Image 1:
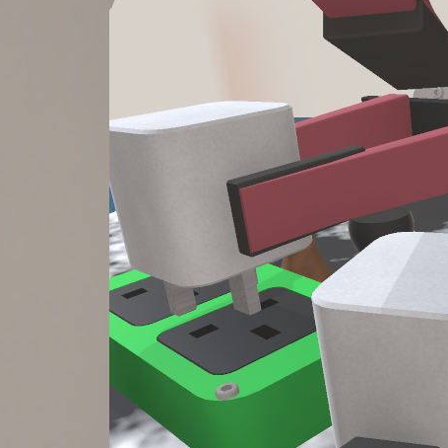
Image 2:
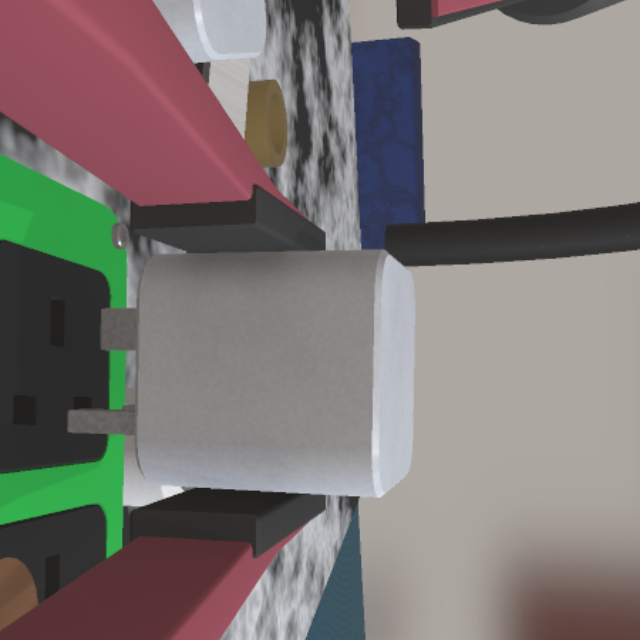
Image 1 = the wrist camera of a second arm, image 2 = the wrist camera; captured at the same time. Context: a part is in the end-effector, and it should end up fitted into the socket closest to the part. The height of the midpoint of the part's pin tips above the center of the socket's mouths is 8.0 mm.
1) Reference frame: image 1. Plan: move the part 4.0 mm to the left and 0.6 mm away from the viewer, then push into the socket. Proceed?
Not yet. That move goes the wrong way. Turn the part 2° clockwise, as seen from its rear end. Move the part 4.0 mm to the right and 0.6 mm away from the viewer. Then slide it straight in.
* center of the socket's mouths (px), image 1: [251, 325]
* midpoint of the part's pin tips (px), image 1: [233, 305]
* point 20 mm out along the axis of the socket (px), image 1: [239, 265]
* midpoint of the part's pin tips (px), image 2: [103, 368]
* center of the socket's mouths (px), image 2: [56, 360]
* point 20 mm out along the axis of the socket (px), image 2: [153, 360]
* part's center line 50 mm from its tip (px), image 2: [357, 372]
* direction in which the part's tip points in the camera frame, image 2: [-0.96, -0.02, 0.27]
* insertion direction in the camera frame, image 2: [-0.97, 0.00, 0.26]
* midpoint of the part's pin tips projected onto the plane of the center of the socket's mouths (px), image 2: [66, 368]
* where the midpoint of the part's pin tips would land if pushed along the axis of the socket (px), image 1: [238, 329]
